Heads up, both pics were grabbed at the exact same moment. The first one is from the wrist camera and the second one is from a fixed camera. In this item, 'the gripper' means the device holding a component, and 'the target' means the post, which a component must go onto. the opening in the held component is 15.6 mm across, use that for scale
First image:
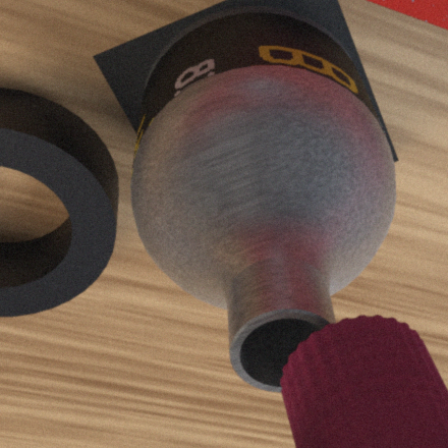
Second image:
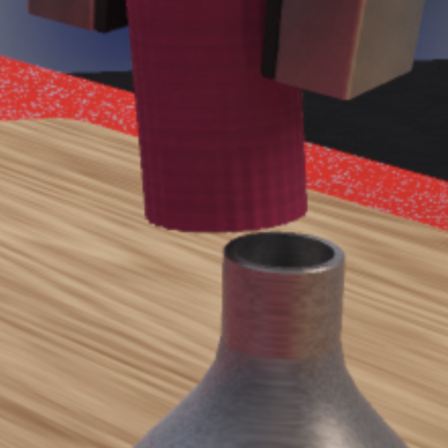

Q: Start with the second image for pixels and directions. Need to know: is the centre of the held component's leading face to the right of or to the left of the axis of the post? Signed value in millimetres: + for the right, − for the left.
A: -6.9
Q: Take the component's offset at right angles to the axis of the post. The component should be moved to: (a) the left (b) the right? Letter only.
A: b
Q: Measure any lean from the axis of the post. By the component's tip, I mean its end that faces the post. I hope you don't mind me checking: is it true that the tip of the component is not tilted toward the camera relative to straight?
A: No
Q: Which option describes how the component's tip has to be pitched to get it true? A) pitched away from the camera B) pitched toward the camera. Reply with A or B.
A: A
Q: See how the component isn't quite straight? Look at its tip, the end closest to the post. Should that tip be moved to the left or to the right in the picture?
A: Left
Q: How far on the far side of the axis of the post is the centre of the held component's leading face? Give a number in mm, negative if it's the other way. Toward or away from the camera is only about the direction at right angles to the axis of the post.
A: 5.3
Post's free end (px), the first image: [285, 353]
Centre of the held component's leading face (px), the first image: [354, 372]
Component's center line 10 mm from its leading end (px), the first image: [378, 435]
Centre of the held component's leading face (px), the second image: [227, 213]
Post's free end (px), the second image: [284, 250]
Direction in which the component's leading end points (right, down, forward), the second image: [0.01, 0.92, 0.39]
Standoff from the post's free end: 2.5 mm
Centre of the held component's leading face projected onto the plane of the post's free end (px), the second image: [226, 233]
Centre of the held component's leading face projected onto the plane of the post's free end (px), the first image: [350, 357]
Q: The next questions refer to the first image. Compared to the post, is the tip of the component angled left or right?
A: Left.
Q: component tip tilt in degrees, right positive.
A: -6
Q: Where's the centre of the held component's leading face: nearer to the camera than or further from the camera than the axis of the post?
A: Further
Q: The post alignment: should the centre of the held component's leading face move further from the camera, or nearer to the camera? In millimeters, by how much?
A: Nearer, 2.8 mm
